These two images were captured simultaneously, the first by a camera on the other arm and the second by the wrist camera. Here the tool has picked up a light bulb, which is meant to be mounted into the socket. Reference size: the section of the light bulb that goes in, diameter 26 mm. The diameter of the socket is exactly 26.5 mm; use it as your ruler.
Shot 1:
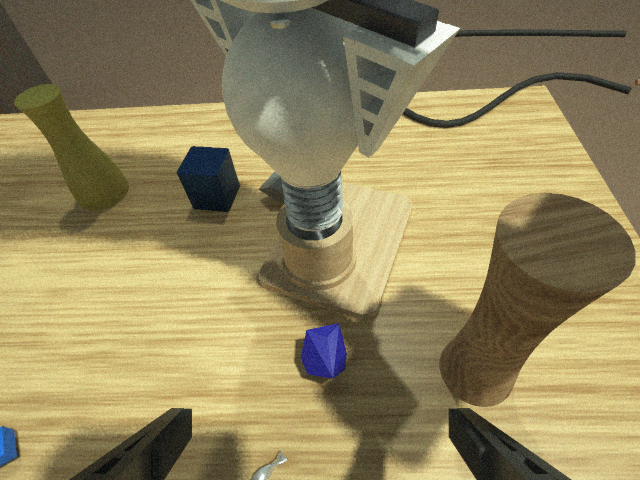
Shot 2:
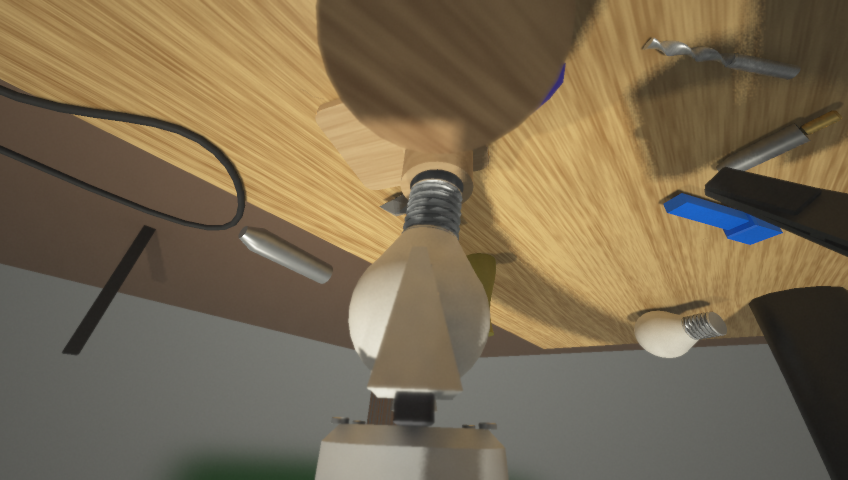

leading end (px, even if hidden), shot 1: (314, 212)
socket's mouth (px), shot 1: (314, 218)
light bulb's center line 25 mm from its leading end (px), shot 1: (310, 168)
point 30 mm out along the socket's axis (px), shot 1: (308, 169)
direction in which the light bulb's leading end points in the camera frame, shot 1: [0.07, 0.68, 0.73]
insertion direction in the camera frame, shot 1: [0.07, 0.62, 0.78]
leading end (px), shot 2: (436, 194)
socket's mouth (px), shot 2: (436, 188)
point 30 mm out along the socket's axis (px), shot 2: (433, 240)
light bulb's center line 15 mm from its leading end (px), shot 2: (432, 220)
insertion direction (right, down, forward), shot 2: [0.08, -0.86, 0.50]
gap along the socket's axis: 4 mm
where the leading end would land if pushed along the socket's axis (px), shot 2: (436, 187)
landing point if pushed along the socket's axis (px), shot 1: (315, 219)
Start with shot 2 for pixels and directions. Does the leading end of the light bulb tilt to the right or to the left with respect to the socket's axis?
right
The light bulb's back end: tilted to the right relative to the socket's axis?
no
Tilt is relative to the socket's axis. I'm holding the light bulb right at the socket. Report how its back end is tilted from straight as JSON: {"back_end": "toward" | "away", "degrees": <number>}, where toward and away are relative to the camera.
{"back_end": "away", "degrees": 3}
